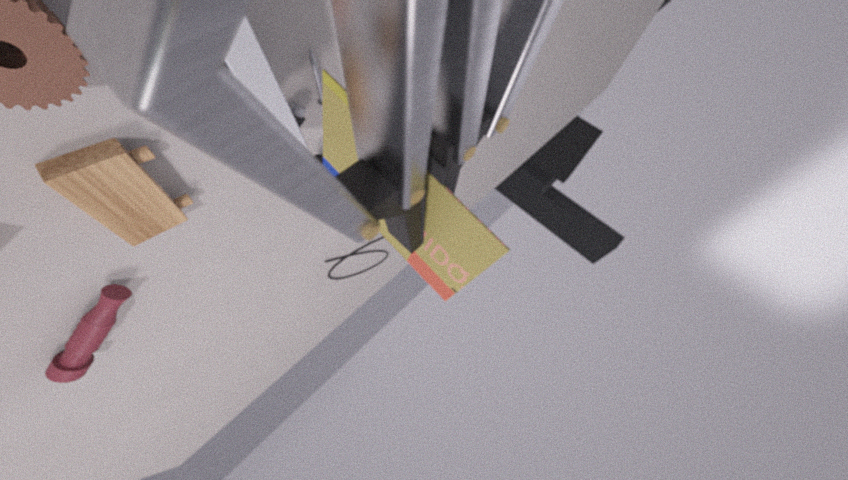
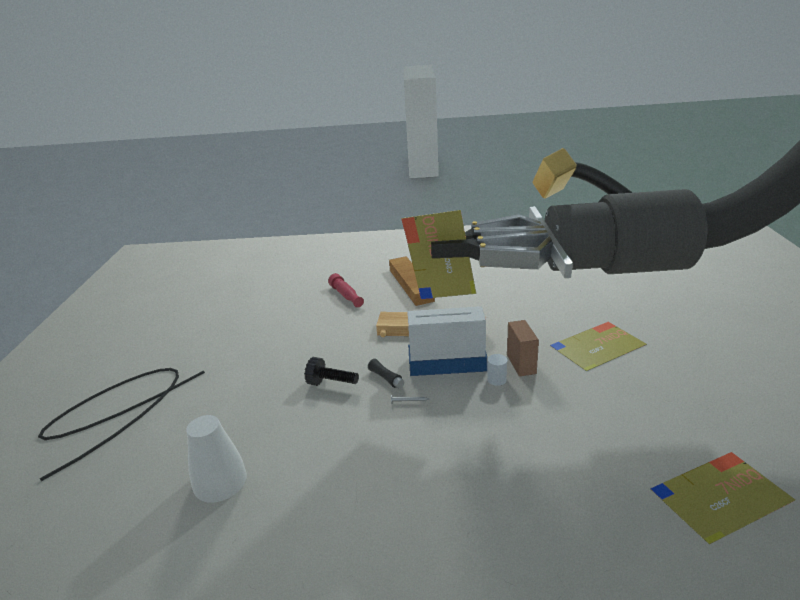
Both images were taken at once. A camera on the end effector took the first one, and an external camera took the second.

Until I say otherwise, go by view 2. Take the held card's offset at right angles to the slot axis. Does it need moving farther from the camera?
Yes.

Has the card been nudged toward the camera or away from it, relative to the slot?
Toward it

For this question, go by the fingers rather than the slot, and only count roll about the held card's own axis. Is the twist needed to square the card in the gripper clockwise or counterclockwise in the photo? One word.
counterclockwise

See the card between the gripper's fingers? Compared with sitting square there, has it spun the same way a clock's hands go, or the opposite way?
It has spun the same way as a clock's hands, by 13°.

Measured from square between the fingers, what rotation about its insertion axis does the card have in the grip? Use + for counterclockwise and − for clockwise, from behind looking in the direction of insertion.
-13°

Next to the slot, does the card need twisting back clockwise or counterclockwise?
counterclockwise

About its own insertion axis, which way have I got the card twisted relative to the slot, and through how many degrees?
Clockwise, through 13 degrees.

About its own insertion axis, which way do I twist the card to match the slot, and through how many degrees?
Counterclockwise, through 13 degrees.

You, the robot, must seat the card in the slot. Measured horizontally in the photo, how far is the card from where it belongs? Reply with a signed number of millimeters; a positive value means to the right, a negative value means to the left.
+5.4 mm

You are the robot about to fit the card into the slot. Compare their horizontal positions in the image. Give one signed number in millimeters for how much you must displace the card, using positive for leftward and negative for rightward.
+5.4 mm

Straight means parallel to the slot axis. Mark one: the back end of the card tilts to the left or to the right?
left
